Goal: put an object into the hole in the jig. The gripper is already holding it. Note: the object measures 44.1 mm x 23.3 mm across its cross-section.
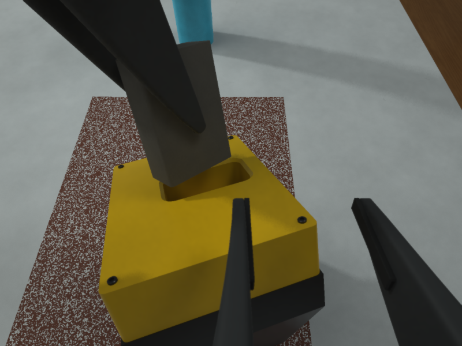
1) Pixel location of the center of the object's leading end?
(192, 166)

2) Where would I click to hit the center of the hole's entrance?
(204, 177)

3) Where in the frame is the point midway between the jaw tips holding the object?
(185, 126)

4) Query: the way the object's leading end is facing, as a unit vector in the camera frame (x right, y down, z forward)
[0.17, 0.87, 0.46]

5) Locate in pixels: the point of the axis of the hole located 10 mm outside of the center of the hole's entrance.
(201, 163)

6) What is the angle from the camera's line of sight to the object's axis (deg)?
65 degrees

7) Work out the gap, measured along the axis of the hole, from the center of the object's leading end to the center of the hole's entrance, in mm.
9.9 mm

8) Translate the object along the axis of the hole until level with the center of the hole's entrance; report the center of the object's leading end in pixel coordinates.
(196, 180)

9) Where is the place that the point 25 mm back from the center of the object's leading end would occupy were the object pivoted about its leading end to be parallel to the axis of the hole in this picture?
(183, 126)

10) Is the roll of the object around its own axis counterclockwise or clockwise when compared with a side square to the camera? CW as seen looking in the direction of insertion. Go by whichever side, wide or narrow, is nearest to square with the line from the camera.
counterclockwise

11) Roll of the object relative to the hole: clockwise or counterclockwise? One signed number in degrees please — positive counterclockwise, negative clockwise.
+26

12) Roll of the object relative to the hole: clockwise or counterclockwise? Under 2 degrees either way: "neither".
counterclockwise
